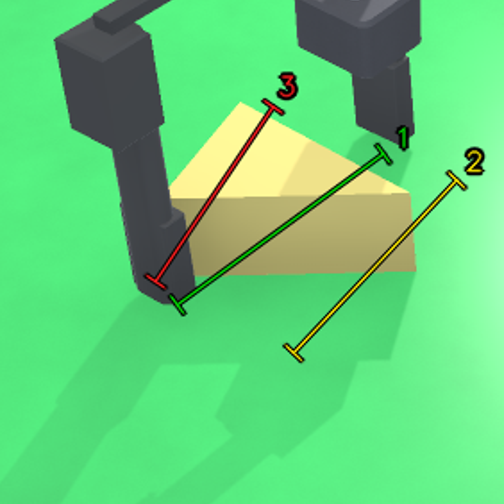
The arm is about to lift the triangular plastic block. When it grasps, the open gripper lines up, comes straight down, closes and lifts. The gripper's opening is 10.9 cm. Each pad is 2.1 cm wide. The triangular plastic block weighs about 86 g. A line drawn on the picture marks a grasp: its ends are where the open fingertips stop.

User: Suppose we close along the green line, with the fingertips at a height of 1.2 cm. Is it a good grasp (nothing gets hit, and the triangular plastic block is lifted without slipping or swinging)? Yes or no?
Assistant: Yes
